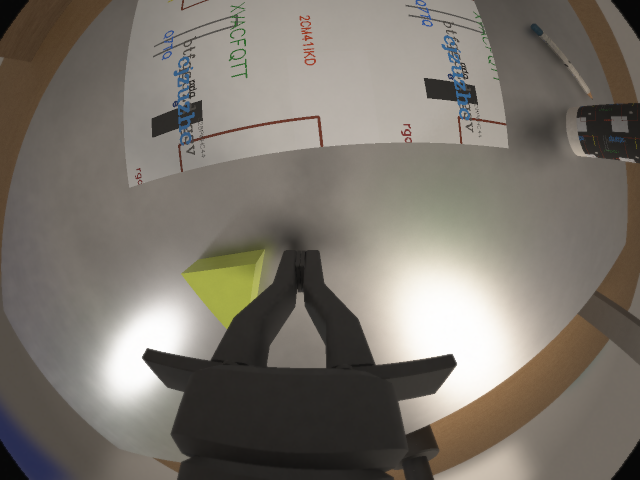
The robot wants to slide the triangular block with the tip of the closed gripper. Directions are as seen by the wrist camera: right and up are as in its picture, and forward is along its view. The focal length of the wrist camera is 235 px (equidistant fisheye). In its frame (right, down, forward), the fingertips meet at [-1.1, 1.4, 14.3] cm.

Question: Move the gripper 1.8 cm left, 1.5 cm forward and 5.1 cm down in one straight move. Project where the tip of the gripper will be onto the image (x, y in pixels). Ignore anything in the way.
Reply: [279, 331]

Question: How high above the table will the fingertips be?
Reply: 1.2 cm

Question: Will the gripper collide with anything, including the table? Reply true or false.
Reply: false
